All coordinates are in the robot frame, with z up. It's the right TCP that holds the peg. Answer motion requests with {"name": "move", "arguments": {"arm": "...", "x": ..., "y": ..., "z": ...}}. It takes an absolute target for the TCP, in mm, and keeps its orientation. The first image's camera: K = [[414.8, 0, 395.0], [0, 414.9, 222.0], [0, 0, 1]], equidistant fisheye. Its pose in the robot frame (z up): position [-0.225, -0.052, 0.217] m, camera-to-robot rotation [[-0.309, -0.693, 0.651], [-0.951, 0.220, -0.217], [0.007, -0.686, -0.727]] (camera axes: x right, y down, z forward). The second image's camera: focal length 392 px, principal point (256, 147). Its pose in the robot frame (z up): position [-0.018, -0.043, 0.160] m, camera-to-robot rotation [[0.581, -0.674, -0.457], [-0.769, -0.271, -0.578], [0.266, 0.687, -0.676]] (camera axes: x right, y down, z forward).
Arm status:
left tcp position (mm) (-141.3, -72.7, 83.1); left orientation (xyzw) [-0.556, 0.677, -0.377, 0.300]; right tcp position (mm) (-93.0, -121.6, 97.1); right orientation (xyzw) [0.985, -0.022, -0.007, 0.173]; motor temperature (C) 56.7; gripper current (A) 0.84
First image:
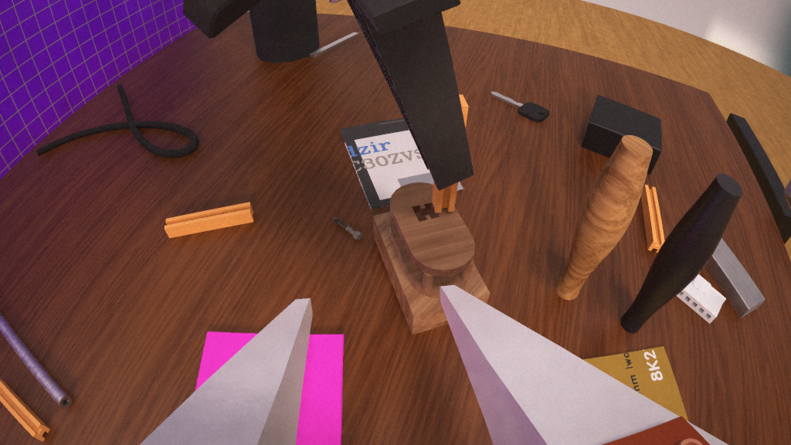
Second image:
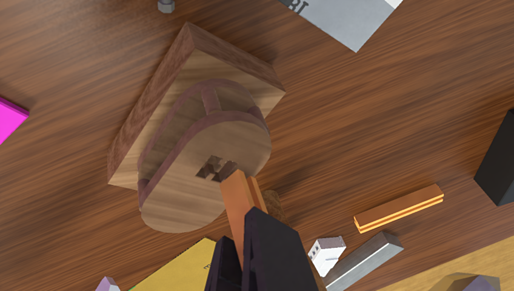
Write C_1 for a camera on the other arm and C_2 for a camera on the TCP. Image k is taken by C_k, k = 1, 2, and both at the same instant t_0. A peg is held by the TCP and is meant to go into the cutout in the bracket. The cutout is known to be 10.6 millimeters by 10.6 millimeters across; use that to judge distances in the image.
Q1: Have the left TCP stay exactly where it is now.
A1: {"name": "move", "arguments": {"arm": "left", "x": -141.3, "y": -72.7, "z": 83.1}}

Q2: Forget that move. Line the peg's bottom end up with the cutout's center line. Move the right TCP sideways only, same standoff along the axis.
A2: {"name": "move", "arguments": {"arm": "right", "x": -92.3, "y": -112.8, "z": 97.1}}
